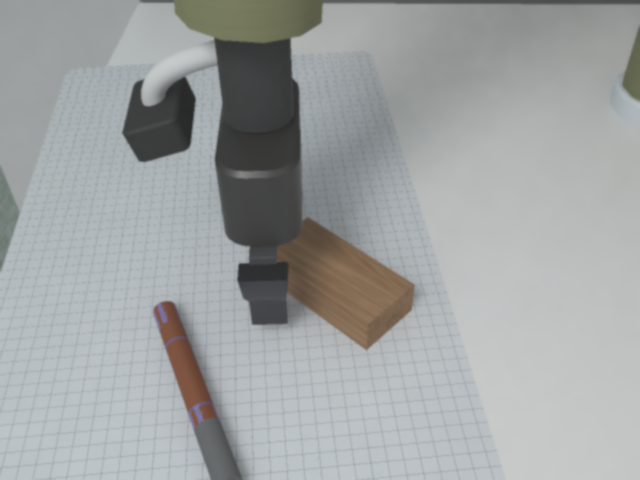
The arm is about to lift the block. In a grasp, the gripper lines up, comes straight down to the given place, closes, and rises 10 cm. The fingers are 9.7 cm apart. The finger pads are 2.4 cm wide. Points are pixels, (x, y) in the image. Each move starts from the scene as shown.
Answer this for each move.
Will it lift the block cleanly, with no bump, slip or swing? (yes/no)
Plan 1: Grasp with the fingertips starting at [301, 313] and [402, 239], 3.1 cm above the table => no
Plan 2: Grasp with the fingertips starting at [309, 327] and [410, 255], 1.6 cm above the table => yes
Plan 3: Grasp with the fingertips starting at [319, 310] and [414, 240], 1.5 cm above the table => yes
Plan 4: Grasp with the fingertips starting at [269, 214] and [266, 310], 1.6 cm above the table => no
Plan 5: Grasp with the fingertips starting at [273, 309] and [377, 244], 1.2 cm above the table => yes
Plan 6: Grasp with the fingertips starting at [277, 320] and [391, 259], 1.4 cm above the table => yes
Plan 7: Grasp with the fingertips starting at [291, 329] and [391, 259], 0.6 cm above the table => yes
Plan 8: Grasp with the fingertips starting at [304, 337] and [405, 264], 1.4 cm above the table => yes
